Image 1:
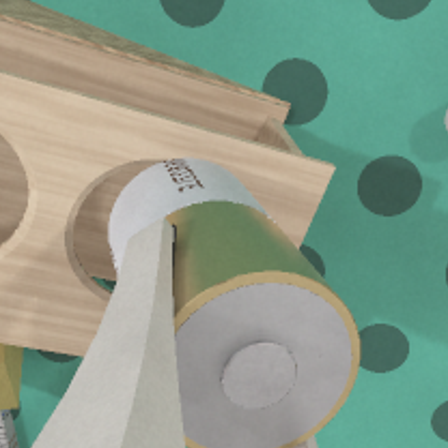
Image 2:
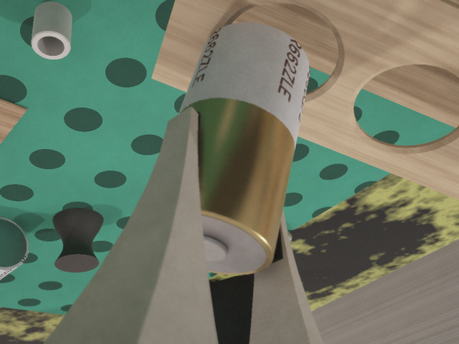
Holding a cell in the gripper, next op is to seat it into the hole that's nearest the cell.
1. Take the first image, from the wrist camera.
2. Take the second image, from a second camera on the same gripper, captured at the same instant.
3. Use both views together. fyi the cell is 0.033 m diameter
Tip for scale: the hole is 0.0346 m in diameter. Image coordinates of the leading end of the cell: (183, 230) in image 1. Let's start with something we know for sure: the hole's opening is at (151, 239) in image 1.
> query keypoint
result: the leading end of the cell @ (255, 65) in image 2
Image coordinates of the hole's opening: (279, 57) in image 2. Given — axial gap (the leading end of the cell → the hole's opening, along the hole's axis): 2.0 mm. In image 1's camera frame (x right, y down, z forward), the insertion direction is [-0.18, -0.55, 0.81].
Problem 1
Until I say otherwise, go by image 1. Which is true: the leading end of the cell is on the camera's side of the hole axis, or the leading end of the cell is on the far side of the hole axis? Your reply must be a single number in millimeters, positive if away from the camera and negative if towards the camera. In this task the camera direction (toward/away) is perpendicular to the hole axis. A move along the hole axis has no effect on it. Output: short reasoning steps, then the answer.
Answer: Image 1: leading end at (183, 230), hole at (151, 239)
Image 2: leading end at (255, 65), hole at (279, 57)
Let g be the gap along the axis, d the offset away from image 1's camera, and s the offset to the right in image 1
s ≈ 7.2 mm
In image 1 it looks -0.4 mm out along the axis: 0.48 g + 0.88 d - 0.04 s = -0.4
In image 2 it looks 3.7 mm out along the axis: 0.6 g - 0.77 d + 0.22 s = 3.7
Solving: g = 2.0 mm, d = -1.2 mm
So: -1.2

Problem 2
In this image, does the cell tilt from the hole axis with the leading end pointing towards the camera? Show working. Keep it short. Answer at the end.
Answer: If it were straight, the cell would be seen about 29° from end-on
It's seen about 23° from end-on
Its tail end leans 29 - 23 = 6° towards the camera, so its leading end points away from the camera
So: No

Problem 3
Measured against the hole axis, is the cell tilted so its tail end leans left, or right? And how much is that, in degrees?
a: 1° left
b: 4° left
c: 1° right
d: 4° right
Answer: d

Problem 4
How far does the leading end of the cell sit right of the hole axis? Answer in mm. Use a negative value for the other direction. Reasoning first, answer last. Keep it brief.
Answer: Leading end at (183, 230), hole at (151, 239)
Gap along the axis ≈ 2.0 mm
Pushed straight in, it lands at (182, 226)
Its miss has a component of 32.5 px right
Scale that way ≈ 4.5 px/mm
Offset = 32.5 / 4.5 = 7.2 mm
So: 7.2

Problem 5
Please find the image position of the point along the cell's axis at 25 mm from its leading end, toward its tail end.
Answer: (207, 276)

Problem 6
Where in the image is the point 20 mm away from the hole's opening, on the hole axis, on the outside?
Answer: (162, 286)

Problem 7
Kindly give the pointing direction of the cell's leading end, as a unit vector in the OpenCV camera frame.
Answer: [-0.23, -0.45, 0.87]

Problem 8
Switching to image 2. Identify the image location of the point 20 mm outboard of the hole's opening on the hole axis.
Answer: (270, 101)

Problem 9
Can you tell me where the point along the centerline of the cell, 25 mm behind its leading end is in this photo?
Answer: (237, 129)

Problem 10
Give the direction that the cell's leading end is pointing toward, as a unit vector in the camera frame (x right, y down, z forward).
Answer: [0.23, -0.81, 0.54]

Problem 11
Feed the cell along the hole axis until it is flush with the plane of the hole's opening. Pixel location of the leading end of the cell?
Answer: (256, 61)
